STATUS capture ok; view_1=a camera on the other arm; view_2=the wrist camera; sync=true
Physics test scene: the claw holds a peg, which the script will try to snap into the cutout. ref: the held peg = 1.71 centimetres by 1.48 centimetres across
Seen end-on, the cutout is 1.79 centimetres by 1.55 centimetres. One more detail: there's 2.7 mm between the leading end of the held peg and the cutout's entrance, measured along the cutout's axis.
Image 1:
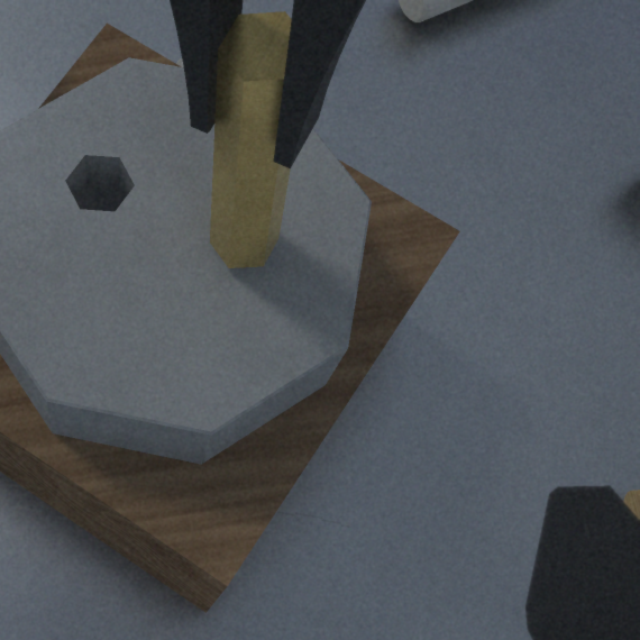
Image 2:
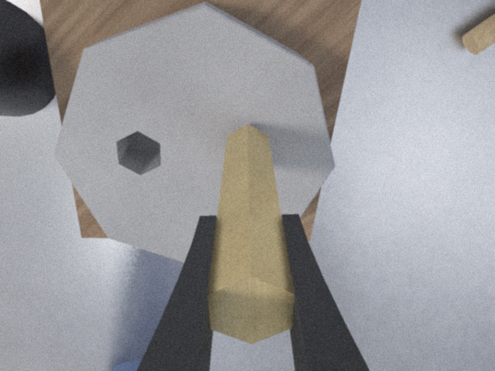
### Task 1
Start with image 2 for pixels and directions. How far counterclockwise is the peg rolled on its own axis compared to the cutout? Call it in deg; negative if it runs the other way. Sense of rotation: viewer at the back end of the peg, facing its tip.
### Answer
6

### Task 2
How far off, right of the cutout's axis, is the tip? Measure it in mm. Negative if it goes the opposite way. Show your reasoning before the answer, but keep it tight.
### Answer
Tip at [247, 146], cutout at [139, 153]
Gap along the axis ≈ 2.7 mm
Pushed straight in, it lands at [247, 143]
Its miss has a component of 106.3 px right
Scale that way ≈ 2.74 px/mm
Offset = 106.3 / 2.74 = 38.8 mm
Answer: 38.8

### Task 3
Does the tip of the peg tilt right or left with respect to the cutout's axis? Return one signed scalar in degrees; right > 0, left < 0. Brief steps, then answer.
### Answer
Tip at [247, 146]
50 mm back along its center line: [249, 226]
If it were straight, that would be at [266, 226]
The difference has a component of 16.4 px left
At about 4.05 px/mm, that's 16.4 / 4.05 = 4.0 mm
Its back end leans asin(4.0 / 50) = 5° that way, so its tip points right
Answer: 5

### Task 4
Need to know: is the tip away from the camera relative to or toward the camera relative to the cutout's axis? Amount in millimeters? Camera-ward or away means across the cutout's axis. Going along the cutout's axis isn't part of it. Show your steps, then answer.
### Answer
Image 2: tip at [247, 146], cutout at [139, 153]
Image 1: tip at [244, 240], cutout at [99, 183]
Let g be the gap along the axis, d the offset away from image 2's camera, and s the offset to the right in image 2
s ≈ 38.8 mm
In image 2 it looks -18.1 mm out along the axis: 0.45 g + 0.85 d - 0.28 s = -18.1
In image 1 it looks -14.6 mm out along the axis: 0.47 g - 0.67 d - 0.58 s = -14.6
Solving: g = 2.7 mm, d = -9.9 mm
Answer: Toward, 9.9 mm

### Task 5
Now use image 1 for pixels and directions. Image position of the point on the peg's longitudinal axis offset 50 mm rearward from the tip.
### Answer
[256, 126]

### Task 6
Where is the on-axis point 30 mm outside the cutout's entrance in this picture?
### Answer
[99, 120]

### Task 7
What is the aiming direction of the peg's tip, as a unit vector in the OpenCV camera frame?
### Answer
[0.07, 0.33, 0.94]

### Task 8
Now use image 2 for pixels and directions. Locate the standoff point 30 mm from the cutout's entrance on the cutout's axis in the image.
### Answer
[120, 195]

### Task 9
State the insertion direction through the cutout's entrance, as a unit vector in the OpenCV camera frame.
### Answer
[-0.08, -0.49, 0.87]

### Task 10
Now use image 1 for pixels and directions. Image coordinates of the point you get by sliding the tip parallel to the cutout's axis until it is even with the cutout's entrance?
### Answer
[242, 245]

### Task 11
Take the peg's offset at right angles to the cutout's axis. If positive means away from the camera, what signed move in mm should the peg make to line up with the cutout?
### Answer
+12.8 mm

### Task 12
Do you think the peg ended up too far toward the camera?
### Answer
Yes
